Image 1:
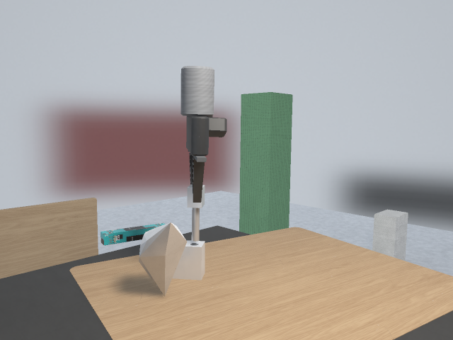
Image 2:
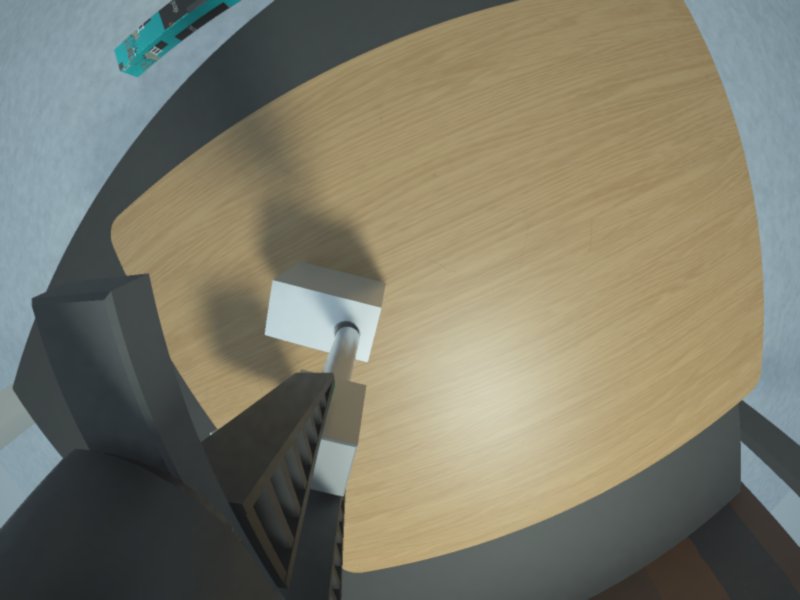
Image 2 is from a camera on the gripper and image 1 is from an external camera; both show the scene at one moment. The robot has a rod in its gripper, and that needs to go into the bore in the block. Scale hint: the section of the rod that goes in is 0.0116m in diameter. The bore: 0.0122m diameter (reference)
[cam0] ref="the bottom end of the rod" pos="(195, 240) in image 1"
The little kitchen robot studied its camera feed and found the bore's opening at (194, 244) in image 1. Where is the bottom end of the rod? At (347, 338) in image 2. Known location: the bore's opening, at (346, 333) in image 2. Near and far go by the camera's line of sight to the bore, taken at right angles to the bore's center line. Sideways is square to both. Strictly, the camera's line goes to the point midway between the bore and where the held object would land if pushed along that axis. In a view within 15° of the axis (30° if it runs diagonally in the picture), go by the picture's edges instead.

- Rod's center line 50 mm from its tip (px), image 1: (195, 208)
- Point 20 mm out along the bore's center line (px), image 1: (194, 231)
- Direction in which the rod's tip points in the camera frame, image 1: [-0.03, 0.99, 0.16]
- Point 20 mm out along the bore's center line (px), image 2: (340, 350)
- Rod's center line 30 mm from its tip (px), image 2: (338, 369)
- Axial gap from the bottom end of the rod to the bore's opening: 6 mm
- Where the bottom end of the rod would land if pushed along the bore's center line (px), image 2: (349, 333)
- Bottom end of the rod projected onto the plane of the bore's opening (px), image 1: (195, 244)
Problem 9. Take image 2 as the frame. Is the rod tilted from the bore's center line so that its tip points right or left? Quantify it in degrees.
Left, 2°
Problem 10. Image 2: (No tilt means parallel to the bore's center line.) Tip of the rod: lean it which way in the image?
Right
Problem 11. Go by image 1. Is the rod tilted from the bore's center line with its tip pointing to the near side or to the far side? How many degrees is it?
Far side, 3°
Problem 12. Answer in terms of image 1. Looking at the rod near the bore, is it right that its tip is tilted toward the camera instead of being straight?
No
